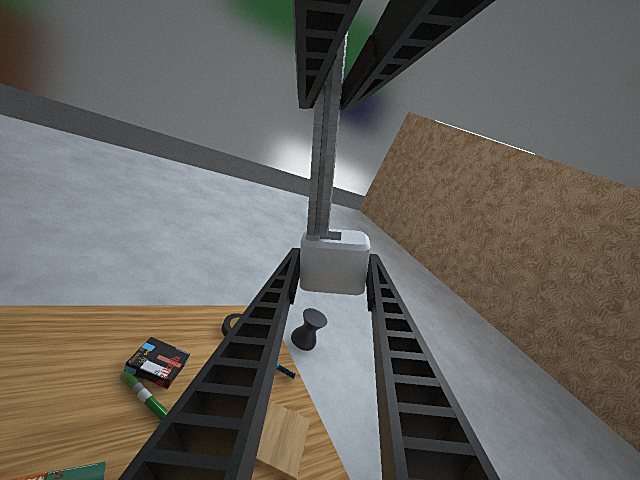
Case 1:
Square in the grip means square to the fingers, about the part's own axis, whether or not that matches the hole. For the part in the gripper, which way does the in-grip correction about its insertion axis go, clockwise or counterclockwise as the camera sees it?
counterclockwise

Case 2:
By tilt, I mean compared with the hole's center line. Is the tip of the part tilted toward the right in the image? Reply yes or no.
no

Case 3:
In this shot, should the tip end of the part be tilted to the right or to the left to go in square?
It should be tilted to the right.

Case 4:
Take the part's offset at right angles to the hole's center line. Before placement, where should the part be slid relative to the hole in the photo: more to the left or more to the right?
It should be slid more to the right.

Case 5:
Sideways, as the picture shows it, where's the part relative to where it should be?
Too far left

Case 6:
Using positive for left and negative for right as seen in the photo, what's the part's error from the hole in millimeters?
+6.3 mm
